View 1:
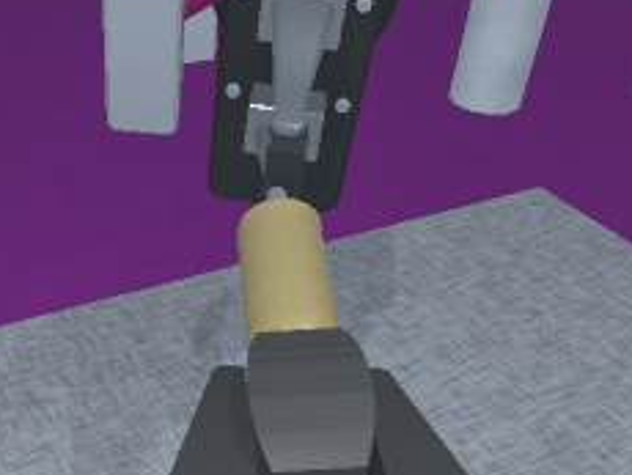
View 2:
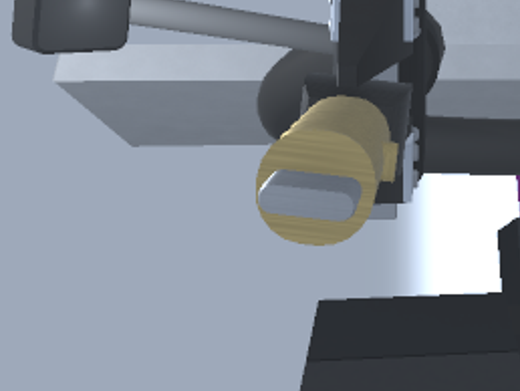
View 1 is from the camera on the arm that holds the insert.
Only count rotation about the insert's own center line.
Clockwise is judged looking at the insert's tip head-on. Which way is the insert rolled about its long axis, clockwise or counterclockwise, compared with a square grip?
Clockwise
